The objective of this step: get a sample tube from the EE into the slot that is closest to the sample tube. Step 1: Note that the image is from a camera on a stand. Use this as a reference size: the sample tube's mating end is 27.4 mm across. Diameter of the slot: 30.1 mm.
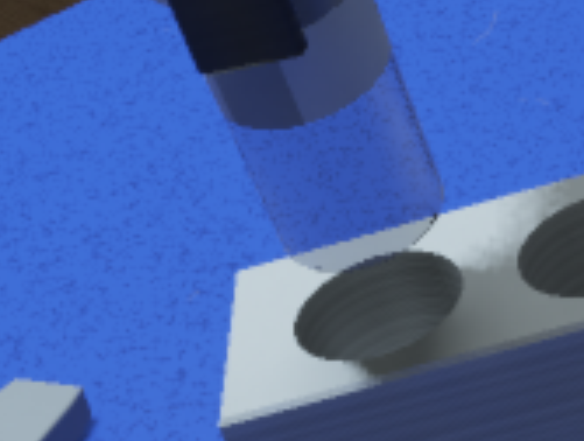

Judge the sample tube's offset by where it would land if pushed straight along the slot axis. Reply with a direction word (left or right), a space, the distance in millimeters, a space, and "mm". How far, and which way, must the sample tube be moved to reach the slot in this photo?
left 3.2 mm
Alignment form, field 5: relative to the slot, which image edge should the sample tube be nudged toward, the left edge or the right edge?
Left edge
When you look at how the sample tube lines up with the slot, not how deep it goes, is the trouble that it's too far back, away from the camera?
No
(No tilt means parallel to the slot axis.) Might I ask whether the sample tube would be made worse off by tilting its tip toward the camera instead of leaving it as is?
No
